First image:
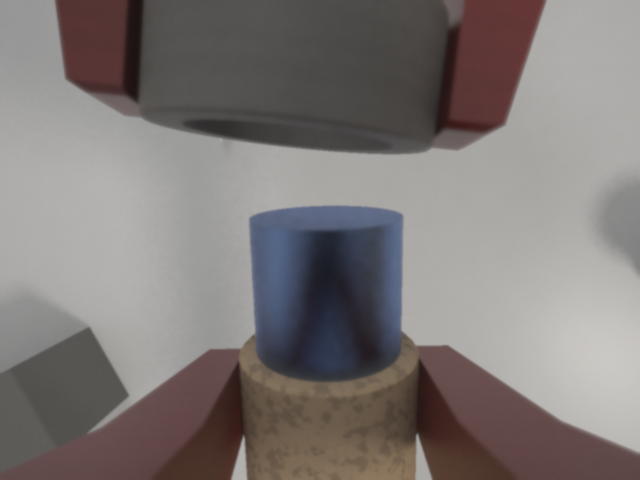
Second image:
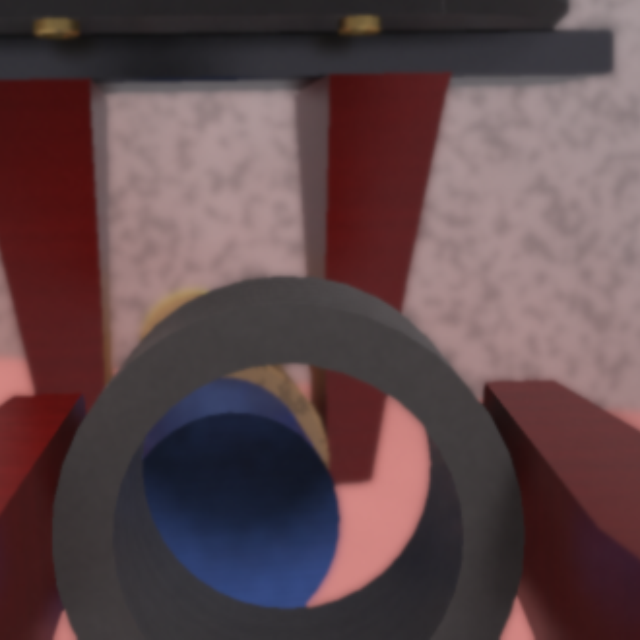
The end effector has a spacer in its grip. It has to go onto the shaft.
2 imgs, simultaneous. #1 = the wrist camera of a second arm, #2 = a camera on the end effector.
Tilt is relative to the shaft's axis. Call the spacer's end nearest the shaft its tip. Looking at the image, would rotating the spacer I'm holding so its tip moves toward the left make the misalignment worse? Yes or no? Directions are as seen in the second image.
No

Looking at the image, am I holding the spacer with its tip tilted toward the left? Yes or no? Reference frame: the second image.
No

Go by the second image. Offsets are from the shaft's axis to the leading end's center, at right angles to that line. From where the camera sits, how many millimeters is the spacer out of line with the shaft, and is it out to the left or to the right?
6.4 mm, to the right

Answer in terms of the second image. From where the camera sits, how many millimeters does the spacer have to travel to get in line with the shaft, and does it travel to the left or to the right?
6.4 mm, to the left

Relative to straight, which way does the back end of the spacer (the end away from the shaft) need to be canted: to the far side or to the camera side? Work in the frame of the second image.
Camera side

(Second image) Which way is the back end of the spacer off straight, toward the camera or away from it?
Away from the camera, by 3°.

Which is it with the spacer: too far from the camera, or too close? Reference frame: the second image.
Too close to the camera, 7.0 mm.

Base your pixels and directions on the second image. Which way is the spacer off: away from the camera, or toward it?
toward

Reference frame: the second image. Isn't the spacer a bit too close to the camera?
Yes
